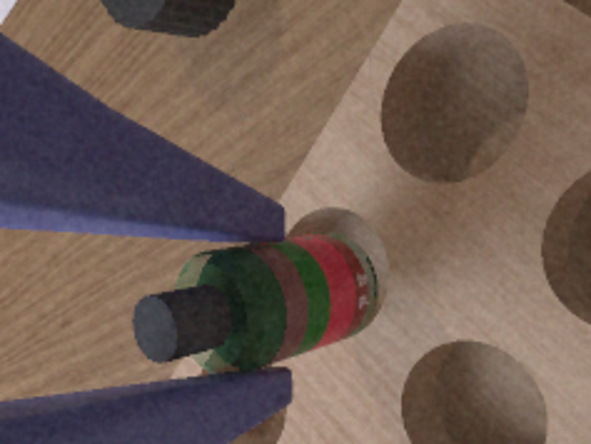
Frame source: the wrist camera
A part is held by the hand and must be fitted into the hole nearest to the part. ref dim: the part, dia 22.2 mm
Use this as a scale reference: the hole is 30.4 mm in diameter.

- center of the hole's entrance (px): (329, 274)
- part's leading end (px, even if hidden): (337, 285)
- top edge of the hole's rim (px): (324, 207)
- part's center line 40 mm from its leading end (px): (198, 319)
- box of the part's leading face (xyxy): [303, 242, 374, 327]
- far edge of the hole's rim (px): (277, 278)
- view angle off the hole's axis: 34°
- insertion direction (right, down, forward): [0.66, -0.10, 0.74]
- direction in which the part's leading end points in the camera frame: [0.69, -0.19, 0.70]
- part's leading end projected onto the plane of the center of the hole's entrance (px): (364, 282)
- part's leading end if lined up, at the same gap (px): (301, 276)
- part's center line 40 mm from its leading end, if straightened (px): (205, 298)
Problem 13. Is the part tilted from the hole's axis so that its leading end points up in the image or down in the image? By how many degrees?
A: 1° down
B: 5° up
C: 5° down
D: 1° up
B
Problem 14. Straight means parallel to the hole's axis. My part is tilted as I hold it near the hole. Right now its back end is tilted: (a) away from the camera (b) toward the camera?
a
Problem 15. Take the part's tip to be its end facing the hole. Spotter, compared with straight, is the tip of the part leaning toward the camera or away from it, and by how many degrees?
Toward the camera, 3°
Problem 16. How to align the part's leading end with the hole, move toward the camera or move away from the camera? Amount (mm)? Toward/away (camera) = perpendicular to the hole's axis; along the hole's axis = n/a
away, 9 mm
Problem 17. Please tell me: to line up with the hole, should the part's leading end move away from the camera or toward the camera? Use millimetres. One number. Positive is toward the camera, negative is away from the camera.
-9
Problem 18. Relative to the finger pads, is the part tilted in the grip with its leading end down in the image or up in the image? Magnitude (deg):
up, 8°
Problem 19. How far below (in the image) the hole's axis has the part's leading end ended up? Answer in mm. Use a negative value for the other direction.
3
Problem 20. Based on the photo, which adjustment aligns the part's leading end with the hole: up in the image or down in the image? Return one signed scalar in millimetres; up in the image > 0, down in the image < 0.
3
